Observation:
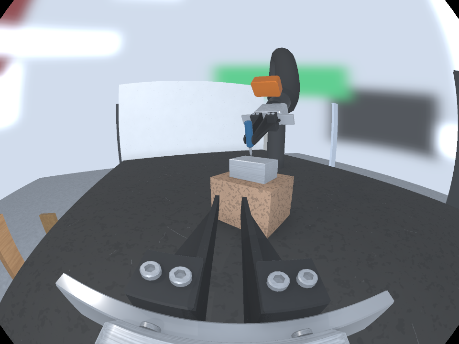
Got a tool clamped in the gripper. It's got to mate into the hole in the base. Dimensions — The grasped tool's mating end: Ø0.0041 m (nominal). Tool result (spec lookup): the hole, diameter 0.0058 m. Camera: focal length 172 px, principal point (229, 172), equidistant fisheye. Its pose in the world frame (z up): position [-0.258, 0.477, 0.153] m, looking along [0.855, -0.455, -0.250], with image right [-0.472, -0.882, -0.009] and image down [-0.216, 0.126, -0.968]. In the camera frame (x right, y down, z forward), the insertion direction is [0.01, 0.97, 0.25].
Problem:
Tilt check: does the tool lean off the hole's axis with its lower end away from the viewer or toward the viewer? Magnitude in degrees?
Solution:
Unclear from this view: probably between 5° away and 41° away. A closer look or another angle would help.
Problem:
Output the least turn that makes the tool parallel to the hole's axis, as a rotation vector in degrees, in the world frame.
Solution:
[12, 7, 0]
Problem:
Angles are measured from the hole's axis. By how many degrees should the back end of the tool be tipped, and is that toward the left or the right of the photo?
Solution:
5°, toward the right.
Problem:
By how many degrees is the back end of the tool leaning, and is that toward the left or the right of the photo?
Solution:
5°, toward the left.
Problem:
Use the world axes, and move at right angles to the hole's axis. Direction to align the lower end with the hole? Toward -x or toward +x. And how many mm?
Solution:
Can't tell exactly from this view: somewhere between 11.0 mm -x and 1.0 mm +x. A closer look or another angle would help.
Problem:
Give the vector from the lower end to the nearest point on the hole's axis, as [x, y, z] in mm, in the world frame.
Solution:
[-2.7, 0.9, 0.0]
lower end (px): (251, 156)
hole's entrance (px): (251, 159)
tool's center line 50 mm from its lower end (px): (248, 125)
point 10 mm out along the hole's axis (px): (251, 153)
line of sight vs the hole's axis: 80°
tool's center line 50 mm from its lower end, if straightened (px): (251, 124)
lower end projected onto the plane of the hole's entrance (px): (251, 159)
